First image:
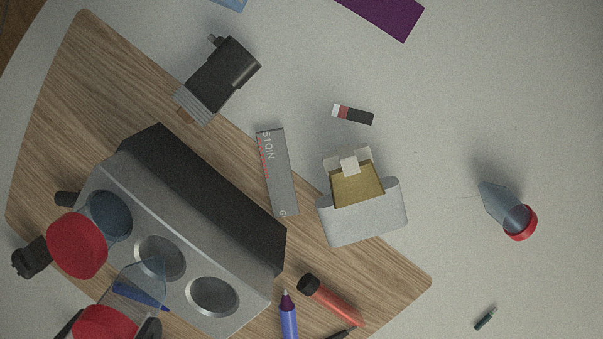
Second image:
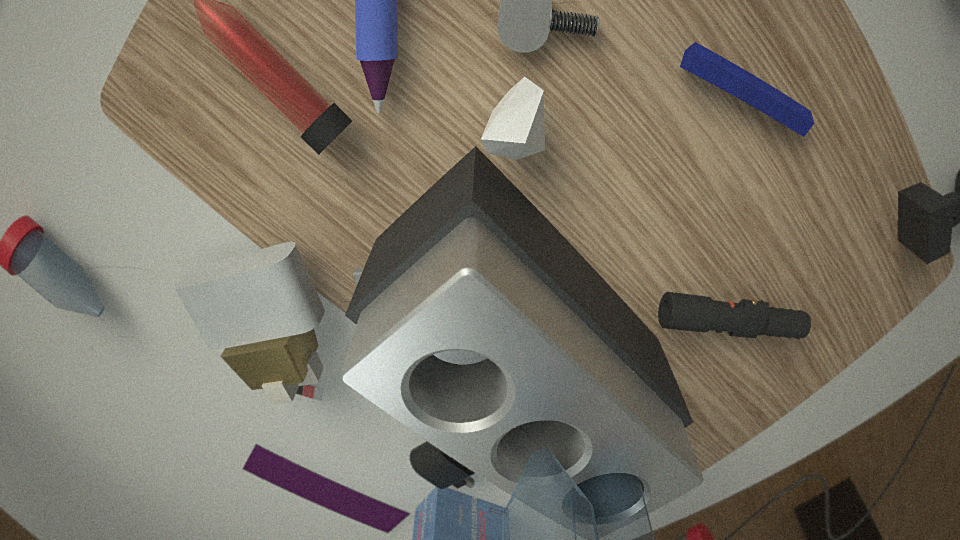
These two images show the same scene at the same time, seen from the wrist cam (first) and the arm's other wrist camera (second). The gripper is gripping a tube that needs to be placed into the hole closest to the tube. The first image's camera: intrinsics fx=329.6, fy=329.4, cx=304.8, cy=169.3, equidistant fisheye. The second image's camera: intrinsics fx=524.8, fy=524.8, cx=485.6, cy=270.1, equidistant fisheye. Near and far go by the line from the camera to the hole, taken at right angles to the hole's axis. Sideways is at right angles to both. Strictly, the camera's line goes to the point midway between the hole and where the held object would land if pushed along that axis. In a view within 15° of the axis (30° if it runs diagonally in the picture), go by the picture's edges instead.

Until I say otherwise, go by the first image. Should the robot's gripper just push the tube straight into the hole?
Yes. It's lined up and straight, so guide it straight in.
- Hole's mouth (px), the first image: (159, 259)
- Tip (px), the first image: (159, 259)
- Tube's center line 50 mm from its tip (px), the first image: (118, 325)
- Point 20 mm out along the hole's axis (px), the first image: (144, 281)
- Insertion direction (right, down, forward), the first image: [0.00, -0.32, 0.95]
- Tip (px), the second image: (541, 455)
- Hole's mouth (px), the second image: (541, 455)
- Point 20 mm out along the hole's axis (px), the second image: (547, 509)
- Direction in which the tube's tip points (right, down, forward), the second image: [0.00, -0.49, 0.87]
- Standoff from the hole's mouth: 0 mm
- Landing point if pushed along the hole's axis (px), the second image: (541, 454)
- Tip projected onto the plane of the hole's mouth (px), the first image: (159, 259)
